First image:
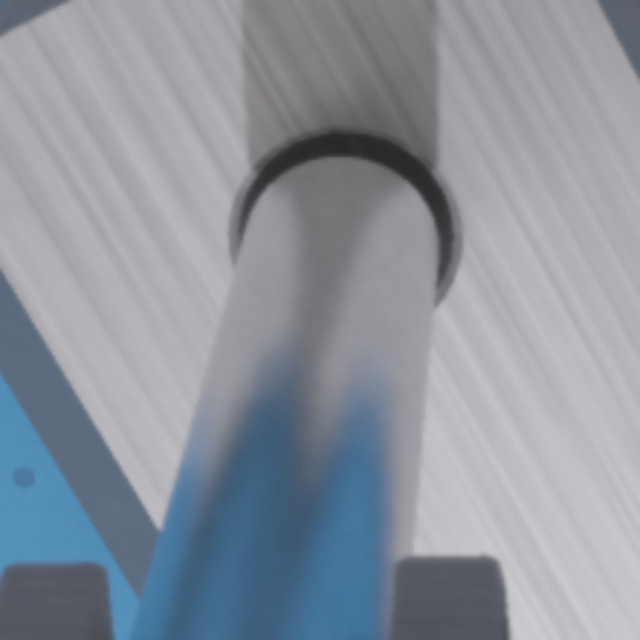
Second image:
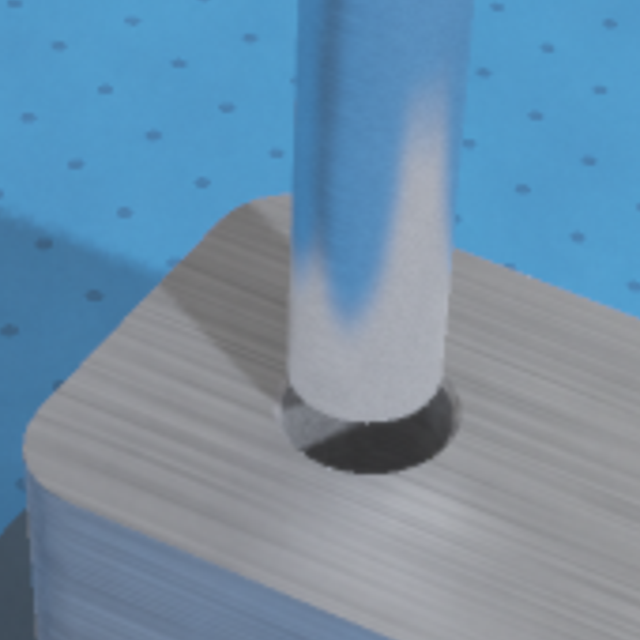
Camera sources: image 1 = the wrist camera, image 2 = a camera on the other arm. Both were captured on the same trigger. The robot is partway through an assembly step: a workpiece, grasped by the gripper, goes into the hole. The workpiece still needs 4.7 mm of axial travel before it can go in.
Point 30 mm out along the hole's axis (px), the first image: (317, 395)
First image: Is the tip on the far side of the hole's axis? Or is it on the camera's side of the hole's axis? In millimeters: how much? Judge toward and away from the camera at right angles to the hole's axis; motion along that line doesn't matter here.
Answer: 1 mm to the camera's side
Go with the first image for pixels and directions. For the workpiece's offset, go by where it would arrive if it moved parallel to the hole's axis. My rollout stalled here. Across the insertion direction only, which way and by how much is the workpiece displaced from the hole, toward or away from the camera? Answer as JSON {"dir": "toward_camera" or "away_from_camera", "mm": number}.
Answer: {"dir": "toward_camera", "mm": 1}
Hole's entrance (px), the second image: (367, 407)
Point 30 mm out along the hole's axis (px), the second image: (381, 179)
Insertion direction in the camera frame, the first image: [0.00, -0.24, 0.97]
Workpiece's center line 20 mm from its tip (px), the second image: (373, 217)
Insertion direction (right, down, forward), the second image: [-0.13, 0.71, 0.69]
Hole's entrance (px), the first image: (345, 238)
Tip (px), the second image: (364, 368)
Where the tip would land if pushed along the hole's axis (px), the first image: (345, 227)
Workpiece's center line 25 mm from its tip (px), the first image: (317, 381)
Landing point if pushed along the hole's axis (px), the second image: (362, 402)
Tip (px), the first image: (341, 249)
